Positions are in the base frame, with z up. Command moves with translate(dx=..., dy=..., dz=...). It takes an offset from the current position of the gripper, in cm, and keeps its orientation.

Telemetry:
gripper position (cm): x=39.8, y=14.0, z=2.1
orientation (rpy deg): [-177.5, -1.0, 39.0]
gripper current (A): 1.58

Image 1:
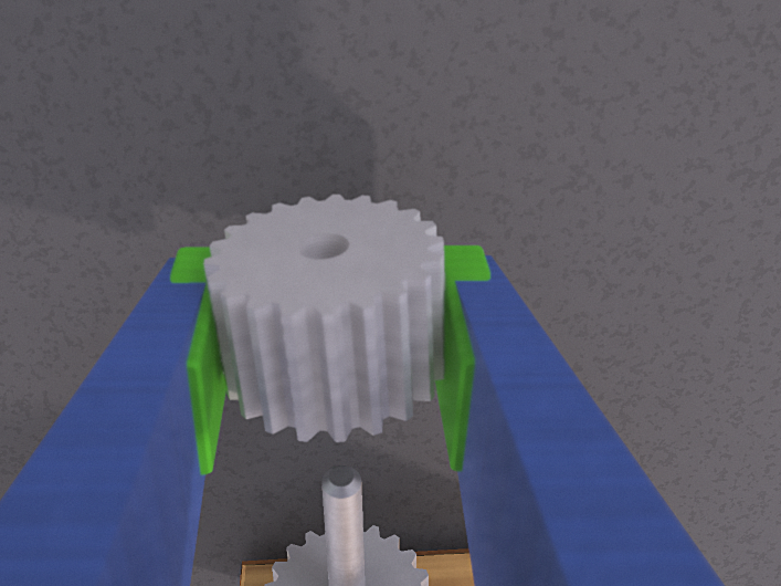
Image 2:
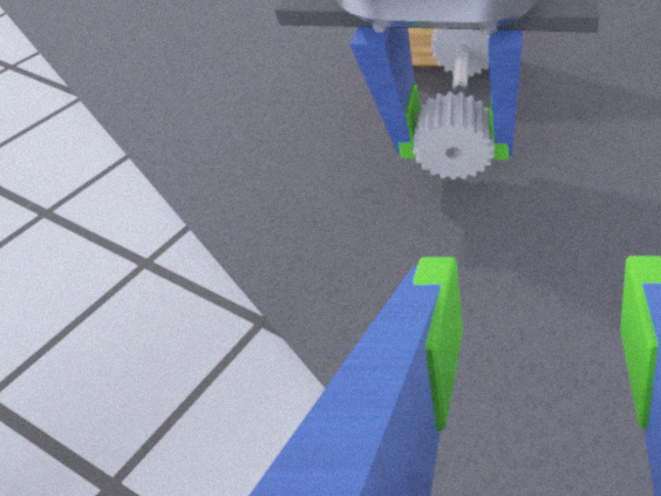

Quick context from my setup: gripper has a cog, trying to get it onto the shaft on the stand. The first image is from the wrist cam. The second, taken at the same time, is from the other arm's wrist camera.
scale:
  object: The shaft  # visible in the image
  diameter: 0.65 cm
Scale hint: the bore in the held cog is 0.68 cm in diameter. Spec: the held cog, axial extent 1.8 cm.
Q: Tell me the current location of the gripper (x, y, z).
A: x=39.8, y=14.0, z=2.1
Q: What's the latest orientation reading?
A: [-177.5, -1.0, 39.0]
